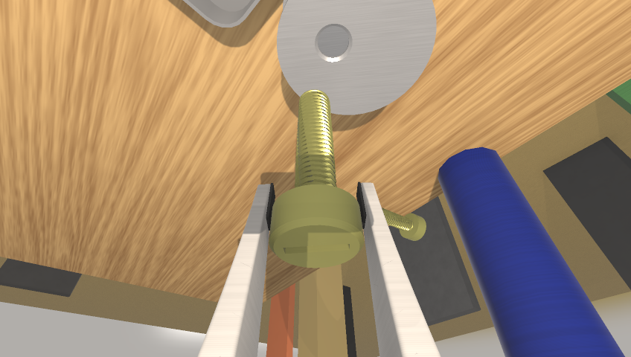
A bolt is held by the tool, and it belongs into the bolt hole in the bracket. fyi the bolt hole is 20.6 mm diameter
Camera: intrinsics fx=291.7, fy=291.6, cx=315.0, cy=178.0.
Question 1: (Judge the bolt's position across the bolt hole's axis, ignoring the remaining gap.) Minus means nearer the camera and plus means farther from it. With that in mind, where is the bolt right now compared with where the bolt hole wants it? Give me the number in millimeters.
+21 mm
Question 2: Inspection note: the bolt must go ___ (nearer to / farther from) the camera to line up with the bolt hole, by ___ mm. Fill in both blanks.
Nearer to, 21 mm
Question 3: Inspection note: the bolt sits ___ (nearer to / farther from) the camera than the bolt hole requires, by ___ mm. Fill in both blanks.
Farther from, 21 mm
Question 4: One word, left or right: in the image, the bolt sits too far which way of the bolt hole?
left
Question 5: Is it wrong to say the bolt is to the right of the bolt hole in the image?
Yes
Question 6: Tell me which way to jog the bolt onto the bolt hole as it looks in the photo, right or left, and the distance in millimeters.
Right, 15 millimeters
